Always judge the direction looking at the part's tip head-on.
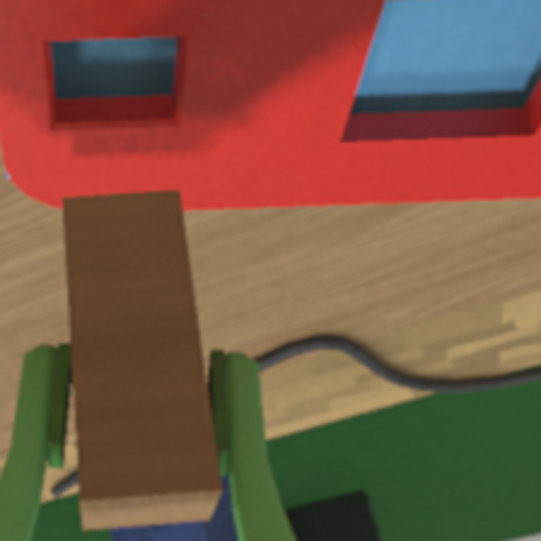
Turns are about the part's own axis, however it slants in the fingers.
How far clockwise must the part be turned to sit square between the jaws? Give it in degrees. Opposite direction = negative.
1

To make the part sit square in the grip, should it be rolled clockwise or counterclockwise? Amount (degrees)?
Clockwise, 1°
